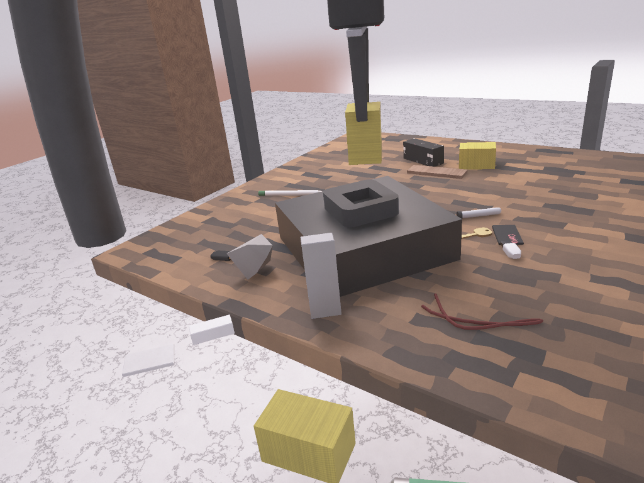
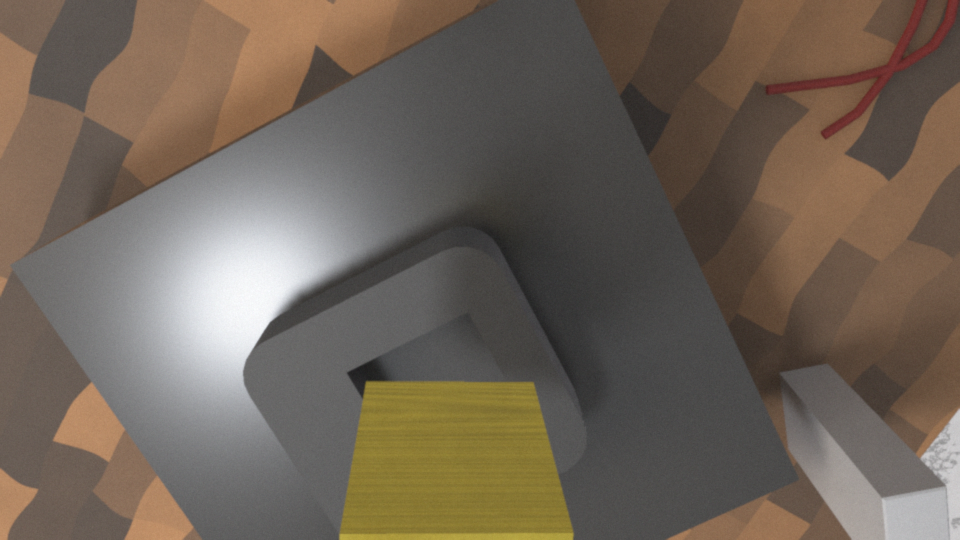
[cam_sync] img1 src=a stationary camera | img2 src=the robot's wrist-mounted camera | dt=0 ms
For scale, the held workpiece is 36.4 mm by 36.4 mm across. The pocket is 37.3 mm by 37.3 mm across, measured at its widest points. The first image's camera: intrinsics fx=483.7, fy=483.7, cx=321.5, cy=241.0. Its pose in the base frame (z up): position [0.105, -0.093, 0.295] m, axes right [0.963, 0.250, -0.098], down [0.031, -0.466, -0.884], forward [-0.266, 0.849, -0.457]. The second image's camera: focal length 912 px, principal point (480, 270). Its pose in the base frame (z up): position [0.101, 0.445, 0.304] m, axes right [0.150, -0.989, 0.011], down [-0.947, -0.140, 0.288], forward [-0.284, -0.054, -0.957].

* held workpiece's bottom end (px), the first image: (365, 158)
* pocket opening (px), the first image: (361, 195)
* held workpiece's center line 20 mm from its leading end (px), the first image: (364, 141)
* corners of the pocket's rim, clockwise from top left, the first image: (341, 194), (368, 187), (383, 196), (354, 204)
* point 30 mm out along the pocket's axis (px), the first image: (360, 171)
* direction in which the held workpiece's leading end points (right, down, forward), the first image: [0.09, 0.87, 0.49]
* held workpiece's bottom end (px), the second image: (448, 457)
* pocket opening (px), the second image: (439, 398)
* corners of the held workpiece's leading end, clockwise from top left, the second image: (366, 381), (533, 382), (526, 528), (367, 529)
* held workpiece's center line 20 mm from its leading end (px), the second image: (450, 504)
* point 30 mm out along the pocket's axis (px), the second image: (435, 451)
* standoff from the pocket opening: 47 mm
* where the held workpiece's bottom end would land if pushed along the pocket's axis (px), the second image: (452, 373)
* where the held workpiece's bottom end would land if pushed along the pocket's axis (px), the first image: (368, 196)

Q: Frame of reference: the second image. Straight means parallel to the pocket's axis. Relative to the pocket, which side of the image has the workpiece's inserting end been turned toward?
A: Left

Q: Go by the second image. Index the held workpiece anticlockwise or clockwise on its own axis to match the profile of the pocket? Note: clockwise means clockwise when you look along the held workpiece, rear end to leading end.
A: anticlockwise

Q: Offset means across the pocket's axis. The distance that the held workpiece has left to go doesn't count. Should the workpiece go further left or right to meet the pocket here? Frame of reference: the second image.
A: left

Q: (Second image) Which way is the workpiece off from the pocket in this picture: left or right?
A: right

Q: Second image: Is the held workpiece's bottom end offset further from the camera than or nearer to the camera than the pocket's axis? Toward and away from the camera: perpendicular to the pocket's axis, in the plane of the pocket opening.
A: nearer

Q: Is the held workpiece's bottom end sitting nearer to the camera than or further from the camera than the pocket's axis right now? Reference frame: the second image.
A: nearer
